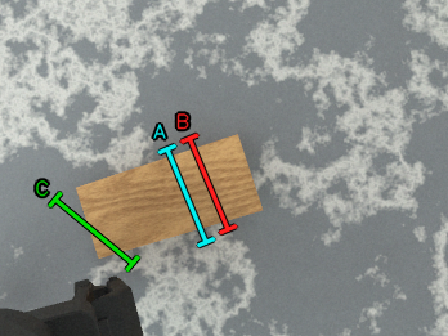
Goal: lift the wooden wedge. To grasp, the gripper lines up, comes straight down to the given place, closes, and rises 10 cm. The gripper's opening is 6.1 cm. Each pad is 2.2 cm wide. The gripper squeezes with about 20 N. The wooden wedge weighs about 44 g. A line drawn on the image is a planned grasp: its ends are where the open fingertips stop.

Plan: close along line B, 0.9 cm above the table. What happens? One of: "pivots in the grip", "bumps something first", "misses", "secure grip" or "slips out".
secure grip
